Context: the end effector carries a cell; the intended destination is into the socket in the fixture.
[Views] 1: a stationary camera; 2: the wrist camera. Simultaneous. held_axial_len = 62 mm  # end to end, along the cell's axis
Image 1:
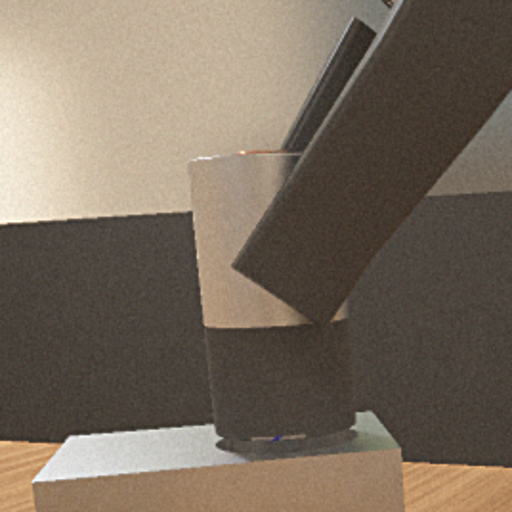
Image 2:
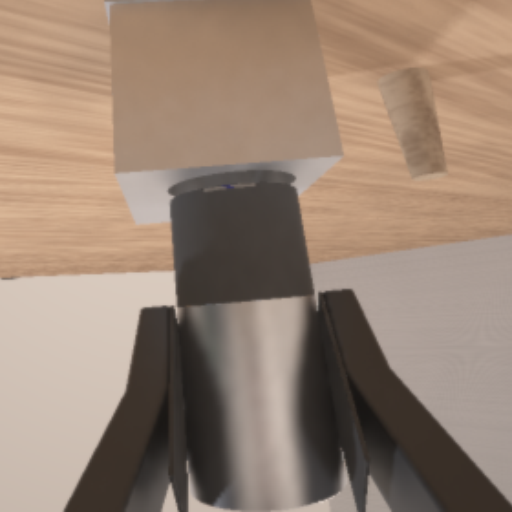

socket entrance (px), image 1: (287, 438)
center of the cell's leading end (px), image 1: (286, 427)
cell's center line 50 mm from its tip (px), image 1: (267, 209)
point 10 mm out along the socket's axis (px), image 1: (284, 396)
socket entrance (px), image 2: (231, 186)
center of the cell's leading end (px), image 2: (232, 196)
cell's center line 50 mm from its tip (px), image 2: (260, 423)
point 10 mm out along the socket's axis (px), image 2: (236, 225)
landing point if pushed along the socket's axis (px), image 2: (231, 186)
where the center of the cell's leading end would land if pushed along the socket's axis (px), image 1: (287, 438)
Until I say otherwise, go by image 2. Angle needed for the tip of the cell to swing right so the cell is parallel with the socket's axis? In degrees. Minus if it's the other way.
0
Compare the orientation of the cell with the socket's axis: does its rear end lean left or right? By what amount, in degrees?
0°
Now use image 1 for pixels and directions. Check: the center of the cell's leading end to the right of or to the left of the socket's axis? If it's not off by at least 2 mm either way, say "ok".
ok
